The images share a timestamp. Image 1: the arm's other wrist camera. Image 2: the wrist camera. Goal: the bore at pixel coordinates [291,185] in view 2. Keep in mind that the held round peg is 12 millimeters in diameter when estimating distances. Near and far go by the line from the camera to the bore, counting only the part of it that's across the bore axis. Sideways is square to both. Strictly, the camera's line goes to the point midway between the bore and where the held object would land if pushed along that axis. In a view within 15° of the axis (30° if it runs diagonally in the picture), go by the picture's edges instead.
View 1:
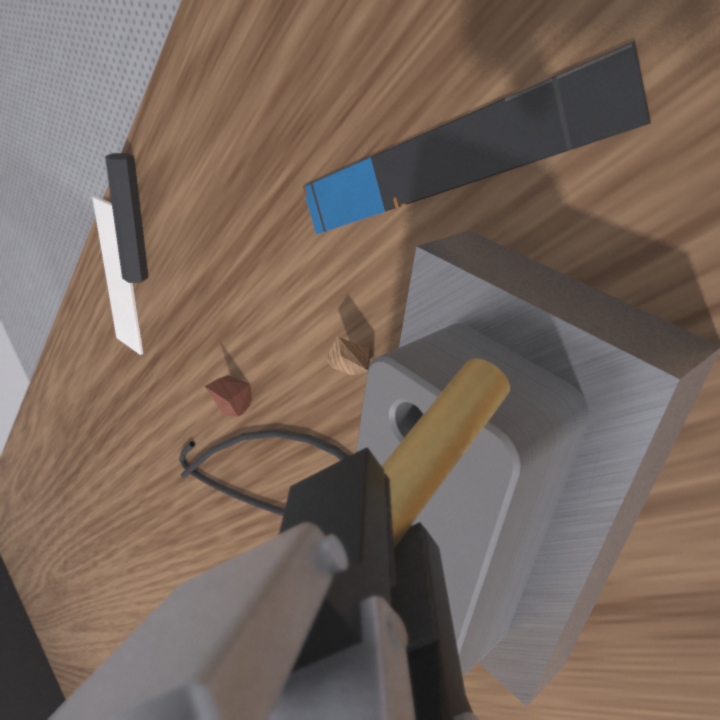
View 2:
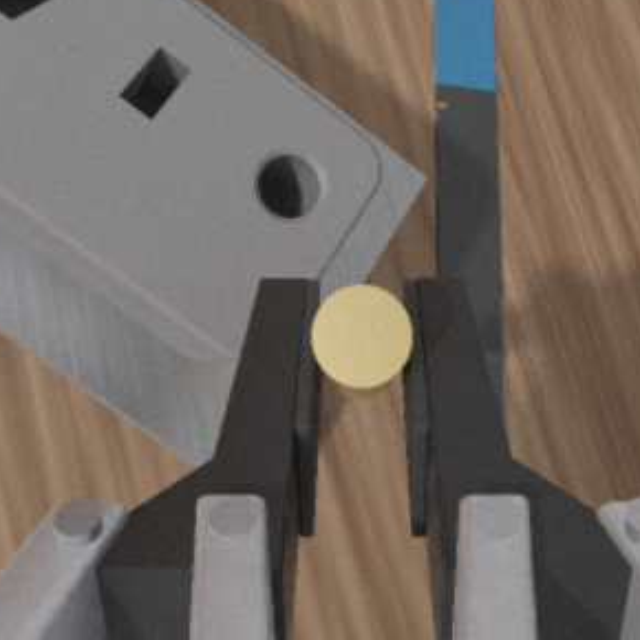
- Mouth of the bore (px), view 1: [408, 425]
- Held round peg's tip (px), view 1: [486, 378]
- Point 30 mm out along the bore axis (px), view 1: [328, 470]
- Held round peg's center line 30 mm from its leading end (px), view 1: [414, 471]
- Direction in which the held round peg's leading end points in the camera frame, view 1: [0.60, -0.63, 0.49]
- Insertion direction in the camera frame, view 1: [0.72, -0.31, 0.62]
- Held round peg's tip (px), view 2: [362, 366]
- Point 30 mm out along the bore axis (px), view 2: [341, 151]
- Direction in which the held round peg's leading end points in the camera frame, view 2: [0.01, 0.32, 0.95]
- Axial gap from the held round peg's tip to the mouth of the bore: 4 mm
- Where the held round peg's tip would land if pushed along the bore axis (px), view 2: [354, 366]
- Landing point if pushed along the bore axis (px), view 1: [496, 373]

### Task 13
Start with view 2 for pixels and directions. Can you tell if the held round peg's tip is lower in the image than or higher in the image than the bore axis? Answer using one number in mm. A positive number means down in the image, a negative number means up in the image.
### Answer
38

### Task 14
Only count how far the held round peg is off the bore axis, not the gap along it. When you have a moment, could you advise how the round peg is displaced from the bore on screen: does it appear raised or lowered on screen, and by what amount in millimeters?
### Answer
Lowered, 38 mm

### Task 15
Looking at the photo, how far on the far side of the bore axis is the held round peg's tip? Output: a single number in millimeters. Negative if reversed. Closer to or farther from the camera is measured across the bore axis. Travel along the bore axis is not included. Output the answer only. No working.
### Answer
1

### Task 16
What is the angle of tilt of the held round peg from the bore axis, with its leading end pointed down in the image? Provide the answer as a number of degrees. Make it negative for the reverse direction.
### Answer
9

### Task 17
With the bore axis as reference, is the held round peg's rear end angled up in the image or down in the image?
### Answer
Up

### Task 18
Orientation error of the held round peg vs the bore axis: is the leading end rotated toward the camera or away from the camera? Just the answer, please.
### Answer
Away
